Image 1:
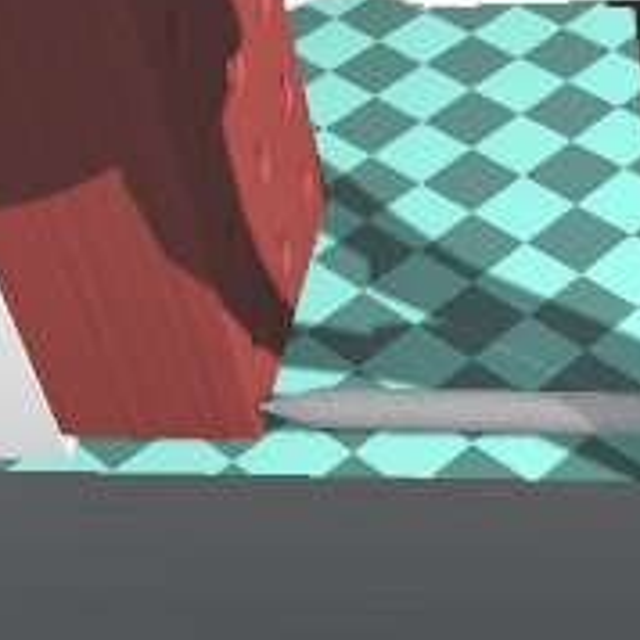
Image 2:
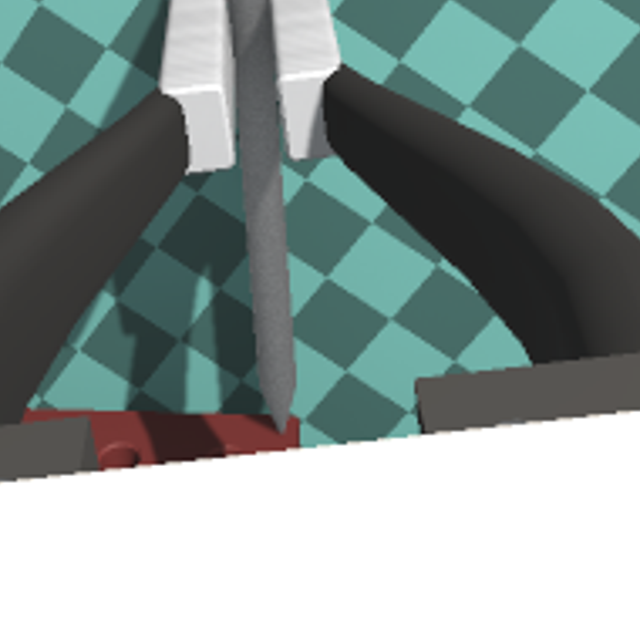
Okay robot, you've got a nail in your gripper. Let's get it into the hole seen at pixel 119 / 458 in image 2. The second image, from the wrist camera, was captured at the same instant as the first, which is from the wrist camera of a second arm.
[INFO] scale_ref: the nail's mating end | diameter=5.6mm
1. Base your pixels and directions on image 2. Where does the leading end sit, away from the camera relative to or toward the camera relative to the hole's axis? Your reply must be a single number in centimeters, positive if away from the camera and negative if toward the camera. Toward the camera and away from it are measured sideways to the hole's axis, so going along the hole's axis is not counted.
0.10
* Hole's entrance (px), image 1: [283, 256]
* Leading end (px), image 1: [259, 406]
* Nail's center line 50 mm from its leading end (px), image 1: [629, 414]
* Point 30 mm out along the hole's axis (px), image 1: [492, 258]
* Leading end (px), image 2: [281, 431]
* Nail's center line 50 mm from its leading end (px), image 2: [258, 124]
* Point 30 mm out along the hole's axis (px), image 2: [98, 280]
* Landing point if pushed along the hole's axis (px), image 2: [281, 434]
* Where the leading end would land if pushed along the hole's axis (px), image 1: [256, 406]
